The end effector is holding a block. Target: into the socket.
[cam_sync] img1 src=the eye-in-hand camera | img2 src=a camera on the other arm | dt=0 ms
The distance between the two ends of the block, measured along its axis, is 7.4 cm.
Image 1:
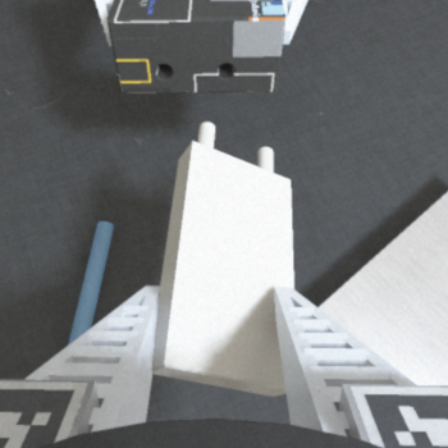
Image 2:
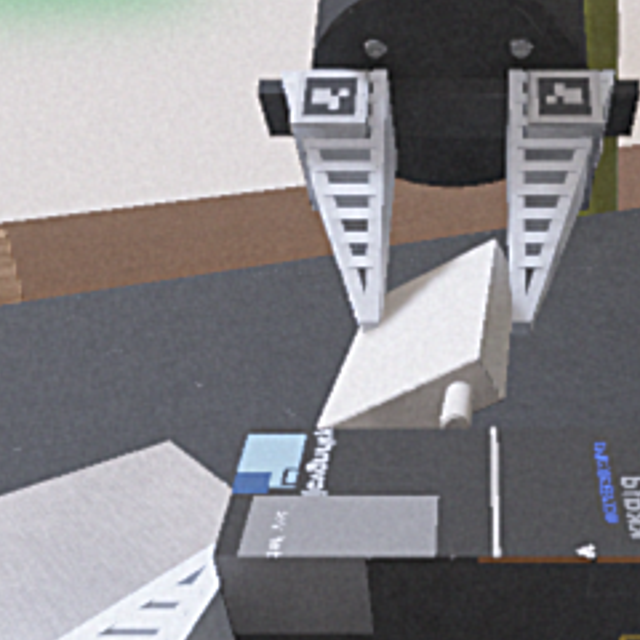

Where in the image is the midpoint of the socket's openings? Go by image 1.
[194, 72]
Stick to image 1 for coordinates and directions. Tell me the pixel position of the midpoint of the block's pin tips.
[237, 138]
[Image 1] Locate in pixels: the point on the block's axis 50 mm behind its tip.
[229, 285]
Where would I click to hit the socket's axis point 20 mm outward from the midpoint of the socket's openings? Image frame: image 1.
[192, 106]
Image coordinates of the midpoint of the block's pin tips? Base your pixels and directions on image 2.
[398, 452]
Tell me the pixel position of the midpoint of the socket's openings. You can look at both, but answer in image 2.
[484, 526]
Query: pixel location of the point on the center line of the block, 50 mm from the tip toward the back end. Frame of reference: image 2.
[431, 328]
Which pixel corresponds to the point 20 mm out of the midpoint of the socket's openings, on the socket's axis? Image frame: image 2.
[483, 432]
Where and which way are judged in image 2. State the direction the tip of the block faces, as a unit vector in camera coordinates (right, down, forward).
[-0.07, 0.49, -0.87]
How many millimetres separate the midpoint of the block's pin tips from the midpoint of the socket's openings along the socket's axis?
25 mm
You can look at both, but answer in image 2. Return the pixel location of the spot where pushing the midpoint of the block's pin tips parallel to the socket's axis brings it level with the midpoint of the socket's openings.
[386, 569]
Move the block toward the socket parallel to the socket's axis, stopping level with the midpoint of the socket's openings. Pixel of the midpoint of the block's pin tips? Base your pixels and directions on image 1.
[235, 93]
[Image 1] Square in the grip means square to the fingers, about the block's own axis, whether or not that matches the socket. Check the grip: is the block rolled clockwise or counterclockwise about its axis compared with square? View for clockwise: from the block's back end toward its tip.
clockwise
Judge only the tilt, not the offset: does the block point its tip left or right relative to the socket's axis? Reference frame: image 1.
right
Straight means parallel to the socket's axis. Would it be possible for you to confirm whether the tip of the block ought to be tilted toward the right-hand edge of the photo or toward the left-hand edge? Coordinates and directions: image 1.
It ought to be tilted toward the left-hand edge.
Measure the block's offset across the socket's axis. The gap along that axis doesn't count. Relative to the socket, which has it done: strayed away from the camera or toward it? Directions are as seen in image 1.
away
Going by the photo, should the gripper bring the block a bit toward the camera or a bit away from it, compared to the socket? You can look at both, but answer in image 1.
A bit toward the camera, 9 mm.
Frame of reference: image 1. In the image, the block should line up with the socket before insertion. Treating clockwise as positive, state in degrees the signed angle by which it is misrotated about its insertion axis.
+29°
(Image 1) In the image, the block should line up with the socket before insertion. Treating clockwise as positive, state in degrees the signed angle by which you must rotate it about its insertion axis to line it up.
-29°
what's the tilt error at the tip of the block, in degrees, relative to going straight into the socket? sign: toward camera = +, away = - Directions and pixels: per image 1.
+9°
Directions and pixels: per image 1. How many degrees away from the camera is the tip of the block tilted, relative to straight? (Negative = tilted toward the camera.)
-9°
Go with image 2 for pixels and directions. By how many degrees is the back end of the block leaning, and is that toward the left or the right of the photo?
4°, toward the right.
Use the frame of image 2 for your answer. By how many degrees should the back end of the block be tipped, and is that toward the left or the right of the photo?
4°, toward the left.
